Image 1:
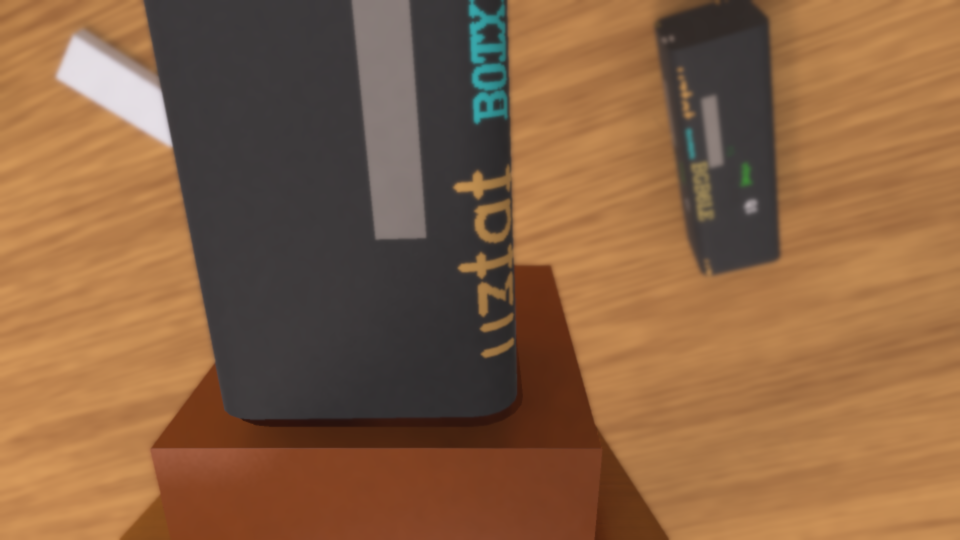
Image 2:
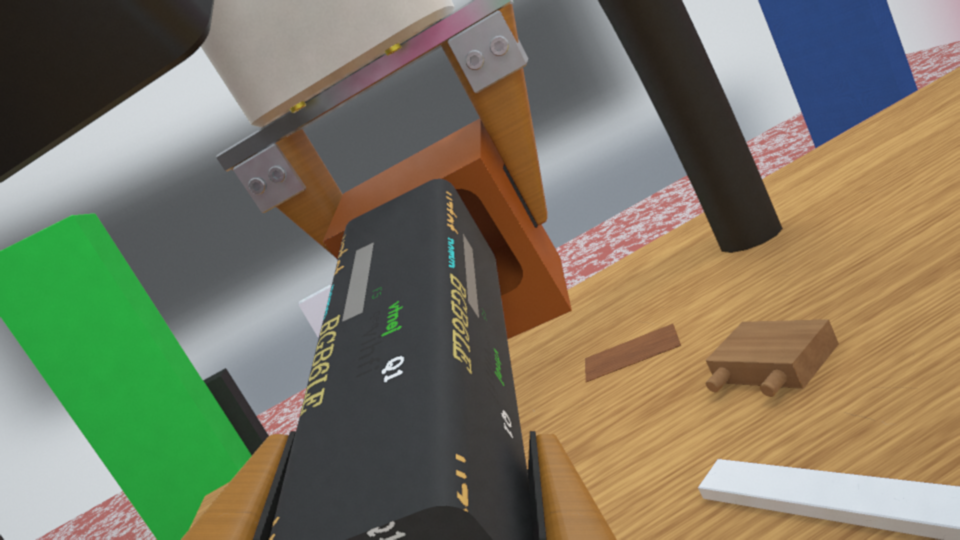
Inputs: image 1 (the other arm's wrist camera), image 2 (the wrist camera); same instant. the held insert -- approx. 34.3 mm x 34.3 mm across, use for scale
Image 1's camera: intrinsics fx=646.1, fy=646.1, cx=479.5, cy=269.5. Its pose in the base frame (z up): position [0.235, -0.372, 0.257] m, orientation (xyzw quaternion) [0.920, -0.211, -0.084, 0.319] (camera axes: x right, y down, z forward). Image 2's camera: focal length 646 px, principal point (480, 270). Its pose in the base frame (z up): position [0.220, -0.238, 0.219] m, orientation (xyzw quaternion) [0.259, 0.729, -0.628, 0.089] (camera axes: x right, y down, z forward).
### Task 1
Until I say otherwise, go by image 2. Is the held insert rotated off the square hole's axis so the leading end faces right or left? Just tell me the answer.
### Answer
Left

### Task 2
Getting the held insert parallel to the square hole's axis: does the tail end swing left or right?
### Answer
Left

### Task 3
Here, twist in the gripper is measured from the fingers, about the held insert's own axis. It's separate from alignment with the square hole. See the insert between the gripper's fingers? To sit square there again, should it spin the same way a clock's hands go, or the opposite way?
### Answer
It should spin the same way as a clock's hands, by 27°.

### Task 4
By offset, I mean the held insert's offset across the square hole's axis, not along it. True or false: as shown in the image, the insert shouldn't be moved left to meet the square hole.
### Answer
True

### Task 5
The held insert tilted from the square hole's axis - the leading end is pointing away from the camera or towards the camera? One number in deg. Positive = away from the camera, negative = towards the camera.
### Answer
-1

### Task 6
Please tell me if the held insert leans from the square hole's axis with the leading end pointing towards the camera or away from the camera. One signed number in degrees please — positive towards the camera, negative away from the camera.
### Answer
1

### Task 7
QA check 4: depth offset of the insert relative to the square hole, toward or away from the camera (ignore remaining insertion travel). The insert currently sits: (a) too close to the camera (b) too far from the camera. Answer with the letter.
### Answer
a

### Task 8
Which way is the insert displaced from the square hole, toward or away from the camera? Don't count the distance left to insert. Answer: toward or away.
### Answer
toward

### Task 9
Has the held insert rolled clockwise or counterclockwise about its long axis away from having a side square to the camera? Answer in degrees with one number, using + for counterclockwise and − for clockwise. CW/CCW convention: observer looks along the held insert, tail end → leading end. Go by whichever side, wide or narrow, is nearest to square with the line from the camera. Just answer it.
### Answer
31

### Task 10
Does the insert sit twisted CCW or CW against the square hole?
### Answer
It sits twisted 2° CW.

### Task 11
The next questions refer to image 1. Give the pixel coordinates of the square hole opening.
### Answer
(390, 350)

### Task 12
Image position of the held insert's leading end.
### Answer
(388, 348)

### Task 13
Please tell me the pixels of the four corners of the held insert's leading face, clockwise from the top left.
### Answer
(302, 302), (515, 297), (517, 416), (208, 419)

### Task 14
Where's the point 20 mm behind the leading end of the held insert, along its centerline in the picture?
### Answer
(374, 203)

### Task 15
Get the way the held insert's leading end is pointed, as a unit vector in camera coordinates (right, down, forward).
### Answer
[0.04, 0.94, 0.33]

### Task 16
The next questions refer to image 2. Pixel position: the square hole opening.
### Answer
(444, 261)

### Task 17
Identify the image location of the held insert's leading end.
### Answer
(421, 247)

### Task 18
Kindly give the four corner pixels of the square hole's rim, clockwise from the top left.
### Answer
(354, 239), (468, 180), (531, 281), (424, 331)

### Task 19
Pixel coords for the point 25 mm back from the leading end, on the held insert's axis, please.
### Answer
(420, 296)

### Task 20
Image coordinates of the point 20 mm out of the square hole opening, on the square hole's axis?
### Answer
(441, 297)

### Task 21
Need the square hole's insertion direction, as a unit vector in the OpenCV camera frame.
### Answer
[0.00, -0.52, 0.86]

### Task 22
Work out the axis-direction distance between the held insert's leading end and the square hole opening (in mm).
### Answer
6

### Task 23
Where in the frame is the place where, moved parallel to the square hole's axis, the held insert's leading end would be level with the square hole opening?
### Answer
(423, 237)

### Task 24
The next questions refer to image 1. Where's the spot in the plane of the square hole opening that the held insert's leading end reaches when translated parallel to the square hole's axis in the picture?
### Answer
(391, 386)

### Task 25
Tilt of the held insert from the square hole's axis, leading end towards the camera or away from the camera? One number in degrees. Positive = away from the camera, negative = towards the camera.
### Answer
-3
